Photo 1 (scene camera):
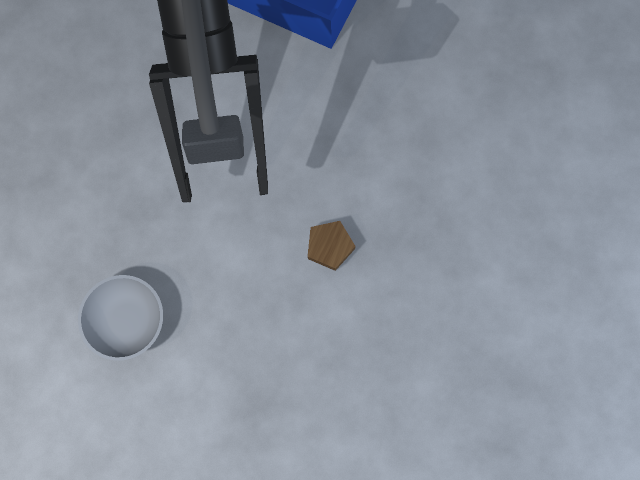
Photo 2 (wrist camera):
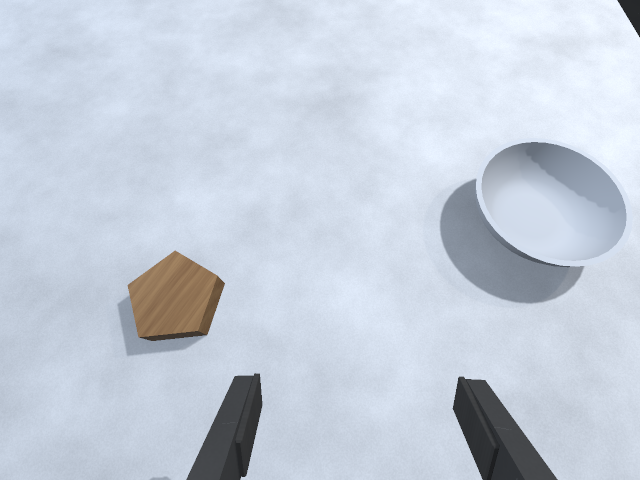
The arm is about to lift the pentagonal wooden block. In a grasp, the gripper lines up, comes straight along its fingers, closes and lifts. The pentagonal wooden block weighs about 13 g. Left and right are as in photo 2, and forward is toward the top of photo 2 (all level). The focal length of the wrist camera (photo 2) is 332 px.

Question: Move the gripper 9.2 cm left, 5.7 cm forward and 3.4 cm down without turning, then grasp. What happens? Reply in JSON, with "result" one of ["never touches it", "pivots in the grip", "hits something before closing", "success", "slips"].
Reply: {"result": "never touches it"}

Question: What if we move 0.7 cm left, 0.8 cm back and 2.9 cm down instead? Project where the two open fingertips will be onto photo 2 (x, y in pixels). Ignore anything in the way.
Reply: (255, 410) and (415, 413)

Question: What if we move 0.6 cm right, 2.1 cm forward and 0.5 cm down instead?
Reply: (285, 326) and (458, 329)

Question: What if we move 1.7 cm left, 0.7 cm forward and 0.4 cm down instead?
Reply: (215, 367) and (396, 370)

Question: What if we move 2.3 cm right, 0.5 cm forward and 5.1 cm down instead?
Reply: (330, 377) and (464, 379)
